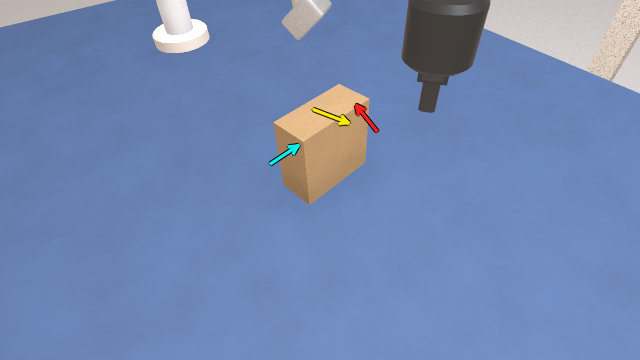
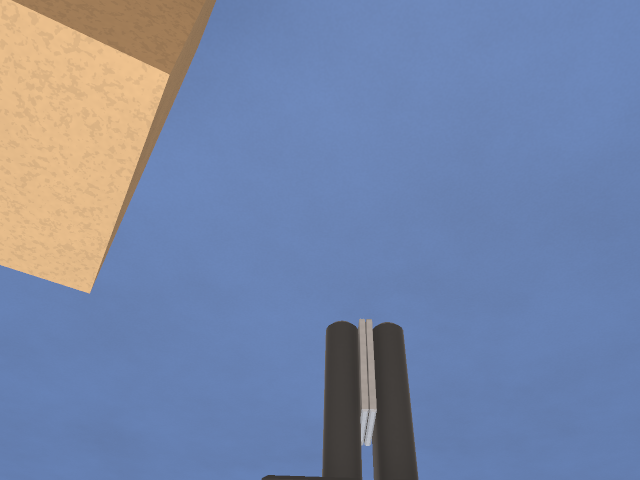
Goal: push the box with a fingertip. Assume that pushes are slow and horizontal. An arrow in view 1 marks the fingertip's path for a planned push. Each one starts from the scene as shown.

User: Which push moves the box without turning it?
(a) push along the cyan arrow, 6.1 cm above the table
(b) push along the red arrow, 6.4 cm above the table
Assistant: (a)
